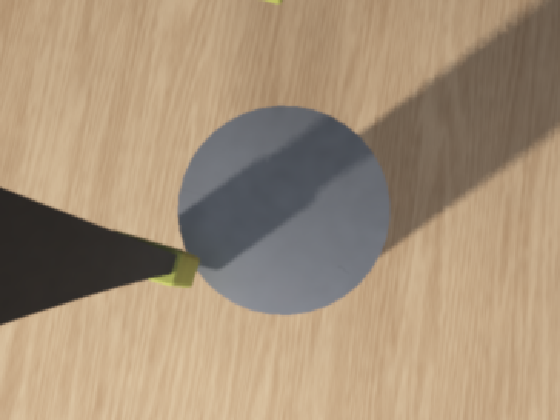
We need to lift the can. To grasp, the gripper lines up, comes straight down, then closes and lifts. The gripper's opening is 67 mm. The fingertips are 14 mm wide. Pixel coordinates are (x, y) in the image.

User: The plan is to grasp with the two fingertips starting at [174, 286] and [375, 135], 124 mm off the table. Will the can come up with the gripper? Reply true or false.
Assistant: true
